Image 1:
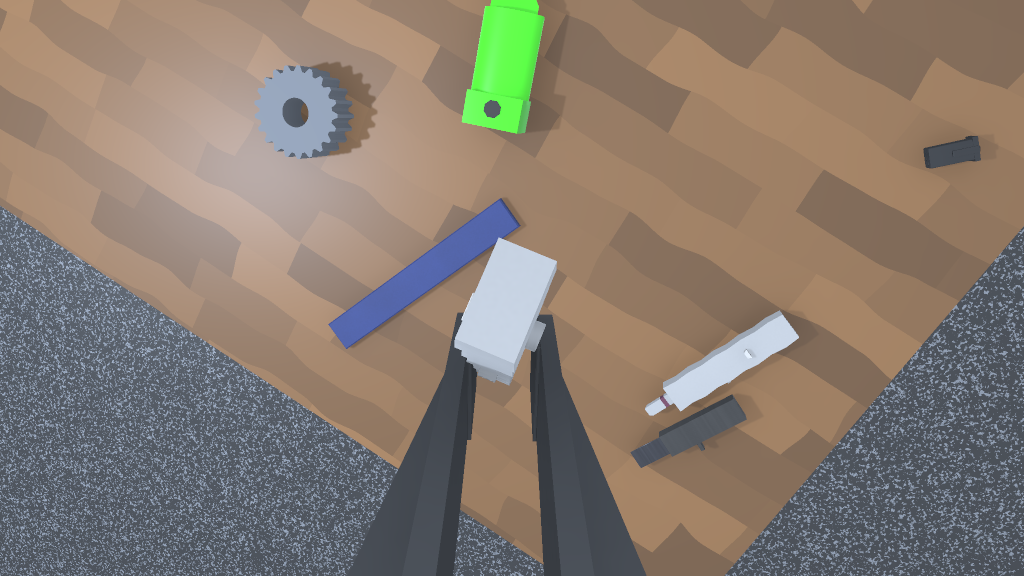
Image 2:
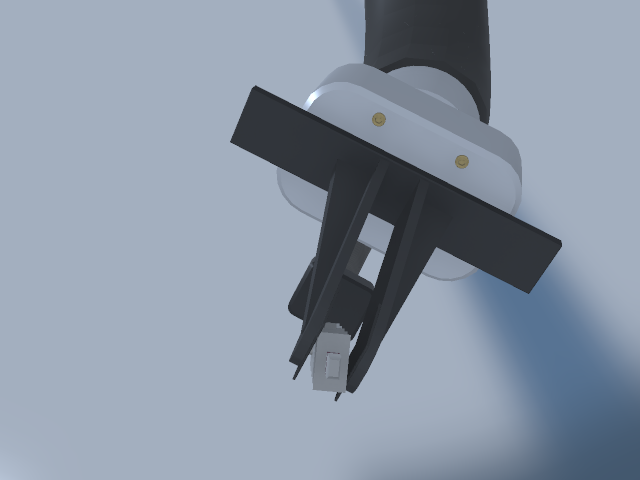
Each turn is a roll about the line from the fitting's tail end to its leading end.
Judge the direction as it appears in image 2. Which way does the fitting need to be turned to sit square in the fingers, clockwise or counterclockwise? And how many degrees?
Clockwise, 21.4°
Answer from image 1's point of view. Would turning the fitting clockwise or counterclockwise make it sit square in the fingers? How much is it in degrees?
Counterclockwise, 21.4°
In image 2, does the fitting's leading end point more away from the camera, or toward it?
Toward
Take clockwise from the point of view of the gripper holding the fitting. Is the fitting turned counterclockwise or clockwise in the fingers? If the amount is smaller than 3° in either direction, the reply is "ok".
Clockwise
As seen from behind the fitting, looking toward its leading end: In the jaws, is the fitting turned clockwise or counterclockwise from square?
Clockwise
